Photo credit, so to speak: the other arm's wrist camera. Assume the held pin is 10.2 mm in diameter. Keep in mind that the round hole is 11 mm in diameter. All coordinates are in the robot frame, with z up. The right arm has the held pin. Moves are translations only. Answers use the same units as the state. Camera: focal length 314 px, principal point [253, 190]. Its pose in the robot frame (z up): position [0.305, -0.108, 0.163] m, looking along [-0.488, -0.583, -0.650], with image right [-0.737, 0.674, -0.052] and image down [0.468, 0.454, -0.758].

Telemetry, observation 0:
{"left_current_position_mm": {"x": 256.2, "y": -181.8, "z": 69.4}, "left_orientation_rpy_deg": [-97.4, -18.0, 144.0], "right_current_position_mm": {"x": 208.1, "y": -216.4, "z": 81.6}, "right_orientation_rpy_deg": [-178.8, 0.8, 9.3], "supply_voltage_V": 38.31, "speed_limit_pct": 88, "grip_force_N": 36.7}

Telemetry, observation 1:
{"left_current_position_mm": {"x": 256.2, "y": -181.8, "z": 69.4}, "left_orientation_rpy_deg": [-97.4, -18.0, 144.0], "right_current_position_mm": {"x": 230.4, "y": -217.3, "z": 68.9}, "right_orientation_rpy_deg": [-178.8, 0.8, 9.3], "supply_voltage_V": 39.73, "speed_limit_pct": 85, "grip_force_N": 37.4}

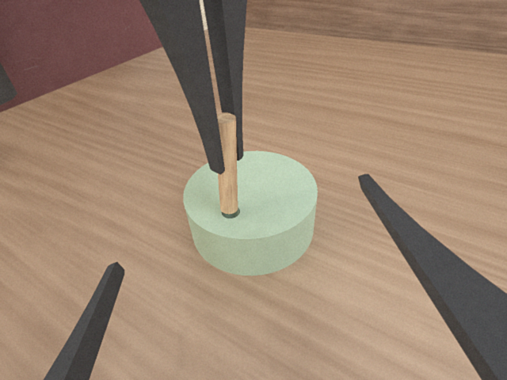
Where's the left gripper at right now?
{"x": 256.2, "y": -181.8, "z": 69.4}

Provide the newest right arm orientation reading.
[-178.8, 0.8, 9.3]

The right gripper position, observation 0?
{"x": 208.1, "y": -216.4, "z": 81.6}

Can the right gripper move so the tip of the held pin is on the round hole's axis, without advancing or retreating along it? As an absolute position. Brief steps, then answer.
Now at {"x": 230.4, "y": -217.3, "z": 68.9}
Move by {"x": -1.3, "y": -0.8, "z": 0.0}
x: 230.4 - 1.3 = 229.1
y: -217.3 - 0.8 = -218.1
z: 68.9 + 0.0 = 68.9
Final answer: {"x": 229.1, "y": -218.1, "z": 68.9}
